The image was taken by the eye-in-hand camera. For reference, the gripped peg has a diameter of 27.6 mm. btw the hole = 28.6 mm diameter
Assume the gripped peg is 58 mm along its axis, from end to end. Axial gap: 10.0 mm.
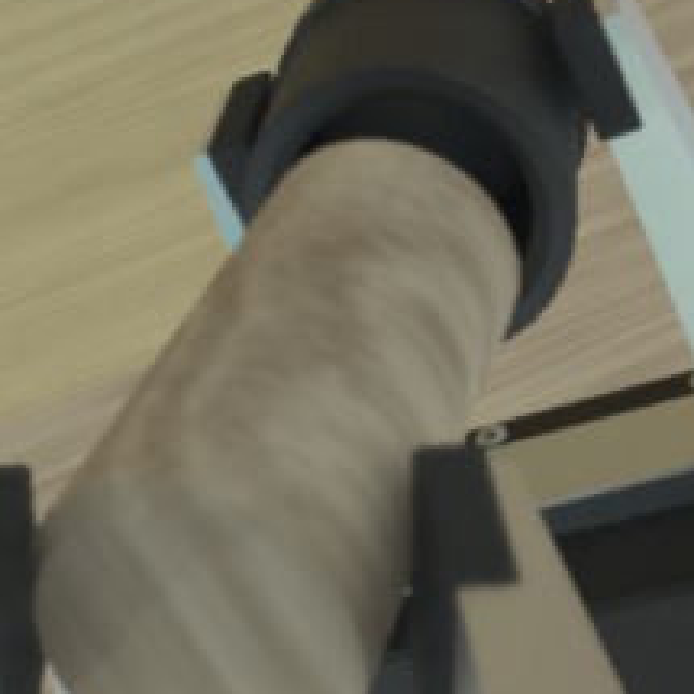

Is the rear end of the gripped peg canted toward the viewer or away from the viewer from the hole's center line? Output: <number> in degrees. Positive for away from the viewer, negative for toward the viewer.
+3
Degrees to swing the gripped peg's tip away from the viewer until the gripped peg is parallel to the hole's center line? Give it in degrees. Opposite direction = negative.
+3
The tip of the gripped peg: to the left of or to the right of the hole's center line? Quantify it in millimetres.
Left, 0.6 mm
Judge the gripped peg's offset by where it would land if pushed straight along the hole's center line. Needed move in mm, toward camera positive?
-2.2 mm
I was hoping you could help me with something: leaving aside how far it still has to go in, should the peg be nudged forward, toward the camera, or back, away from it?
back
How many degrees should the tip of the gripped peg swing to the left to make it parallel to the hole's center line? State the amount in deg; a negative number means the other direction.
+9
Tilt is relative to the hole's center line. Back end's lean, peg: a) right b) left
b
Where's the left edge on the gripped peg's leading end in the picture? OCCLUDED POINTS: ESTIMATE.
(290, 213)
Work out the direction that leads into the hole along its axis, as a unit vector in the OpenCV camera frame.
[0.16, -0.33, 0.93]
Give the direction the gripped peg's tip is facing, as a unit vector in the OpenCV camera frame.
[0.32, -0.34, 0.88]
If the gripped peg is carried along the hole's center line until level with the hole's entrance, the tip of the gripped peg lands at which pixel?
(404, 202)
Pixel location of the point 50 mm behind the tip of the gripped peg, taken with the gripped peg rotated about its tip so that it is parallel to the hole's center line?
(319, 584)
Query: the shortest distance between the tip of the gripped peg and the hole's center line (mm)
2.3 mm
